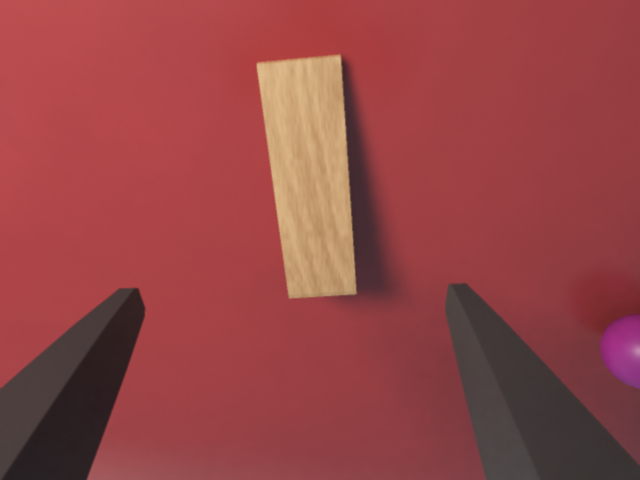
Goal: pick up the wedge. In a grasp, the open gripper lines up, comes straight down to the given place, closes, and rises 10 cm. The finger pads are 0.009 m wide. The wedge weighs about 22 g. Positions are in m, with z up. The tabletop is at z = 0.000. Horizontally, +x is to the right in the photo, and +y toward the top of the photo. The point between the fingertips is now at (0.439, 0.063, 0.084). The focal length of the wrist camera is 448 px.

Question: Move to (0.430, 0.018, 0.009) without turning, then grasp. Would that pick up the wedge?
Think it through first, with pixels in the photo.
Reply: Open fingertips: (200, 259) and (373, 256)
Their height above the table: 0.009 m
Way in: clear.
The fingers overlap it by 0.012 m from their tips.
Width at the pads: 0.031 m
Once gripped, the pads press on it about 5° from head-on.
Weight: about 22 g
Center of mass: (315, 211), 0.024 m horizontally from the middle of where it's gripped
The pads can hold that.
Answer: Yes.

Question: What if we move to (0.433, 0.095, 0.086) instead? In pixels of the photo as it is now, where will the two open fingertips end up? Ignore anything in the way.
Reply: (75, 193) and (444, 186)

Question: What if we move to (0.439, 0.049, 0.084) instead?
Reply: (153, 334) and (438, 330)

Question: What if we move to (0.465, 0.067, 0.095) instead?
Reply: (231, 315) and (572, 311)

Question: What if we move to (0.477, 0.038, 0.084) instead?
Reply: (291, 361) and (566, 359)

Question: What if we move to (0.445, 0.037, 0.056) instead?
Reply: (204, 298) and (434, 295)

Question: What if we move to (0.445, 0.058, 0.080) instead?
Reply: (172, 303) and (461, 299)

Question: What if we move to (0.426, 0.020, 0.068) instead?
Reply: (147, 358) and (376, 356)

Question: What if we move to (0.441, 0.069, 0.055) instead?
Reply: (176, 220) and (436, 216)
